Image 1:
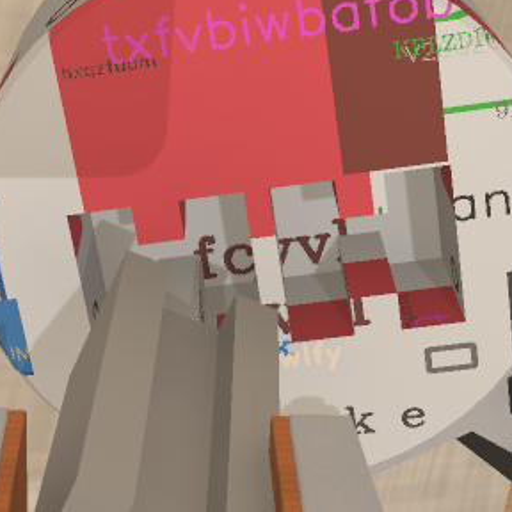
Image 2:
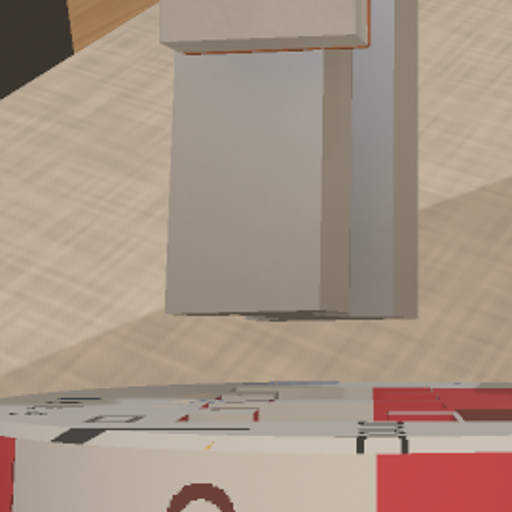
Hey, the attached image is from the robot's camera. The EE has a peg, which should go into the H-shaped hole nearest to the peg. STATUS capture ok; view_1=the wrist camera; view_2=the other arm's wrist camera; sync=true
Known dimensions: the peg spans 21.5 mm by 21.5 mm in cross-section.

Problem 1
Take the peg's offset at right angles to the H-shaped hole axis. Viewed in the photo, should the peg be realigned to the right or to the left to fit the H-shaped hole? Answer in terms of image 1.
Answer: Left

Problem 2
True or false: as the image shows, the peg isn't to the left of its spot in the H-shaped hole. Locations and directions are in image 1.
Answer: True

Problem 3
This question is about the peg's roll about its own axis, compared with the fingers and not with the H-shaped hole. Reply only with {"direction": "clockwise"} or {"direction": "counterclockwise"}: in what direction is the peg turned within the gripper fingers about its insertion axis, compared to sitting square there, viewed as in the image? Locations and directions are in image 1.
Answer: {"direction": "clockwise"}

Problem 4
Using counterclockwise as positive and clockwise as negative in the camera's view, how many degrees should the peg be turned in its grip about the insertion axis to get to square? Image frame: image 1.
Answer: +21°

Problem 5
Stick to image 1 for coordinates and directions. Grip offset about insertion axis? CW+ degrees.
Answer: +21°

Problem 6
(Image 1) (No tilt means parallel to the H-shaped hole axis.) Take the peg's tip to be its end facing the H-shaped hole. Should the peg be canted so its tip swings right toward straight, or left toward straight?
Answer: Left

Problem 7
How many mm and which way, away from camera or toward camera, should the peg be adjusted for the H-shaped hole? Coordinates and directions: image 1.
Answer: 4 mm toward the camera.

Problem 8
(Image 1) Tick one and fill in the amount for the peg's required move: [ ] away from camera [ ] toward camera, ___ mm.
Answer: Toward camera, 4 mm

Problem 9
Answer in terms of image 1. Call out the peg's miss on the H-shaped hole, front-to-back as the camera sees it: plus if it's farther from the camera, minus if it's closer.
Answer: +4 mm

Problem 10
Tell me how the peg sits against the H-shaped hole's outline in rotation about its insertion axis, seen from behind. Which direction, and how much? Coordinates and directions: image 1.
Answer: Clockwise, 32 degrees

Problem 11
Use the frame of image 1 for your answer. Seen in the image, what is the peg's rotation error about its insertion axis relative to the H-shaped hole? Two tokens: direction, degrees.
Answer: clockwise 32

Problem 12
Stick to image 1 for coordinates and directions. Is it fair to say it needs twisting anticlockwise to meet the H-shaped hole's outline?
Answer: Yes
